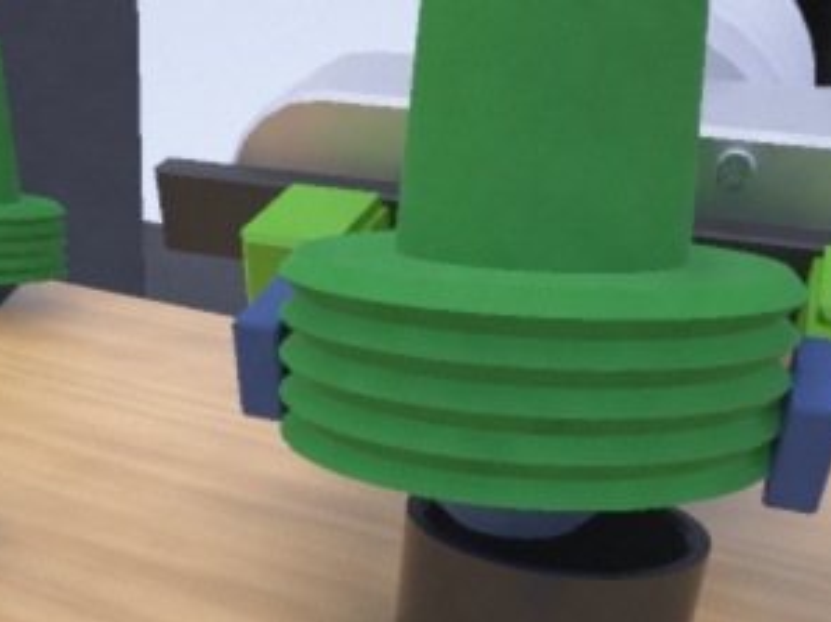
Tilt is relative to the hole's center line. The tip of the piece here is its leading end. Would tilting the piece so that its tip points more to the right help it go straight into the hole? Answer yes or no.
no
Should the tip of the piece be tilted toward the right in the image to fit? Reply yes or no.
no
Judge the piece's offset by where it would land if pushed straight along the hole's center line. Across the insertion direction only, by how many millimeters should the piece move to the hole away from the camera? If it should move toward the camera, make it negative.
+3 mm
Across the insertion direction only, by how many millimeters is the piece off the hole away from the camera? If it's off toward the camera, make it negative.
-3 mm
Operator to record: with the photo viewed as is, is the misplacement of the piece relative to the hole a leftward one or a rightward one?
Leftward
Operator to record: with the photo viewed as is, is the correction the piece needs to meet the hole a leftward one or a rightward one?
Rightward
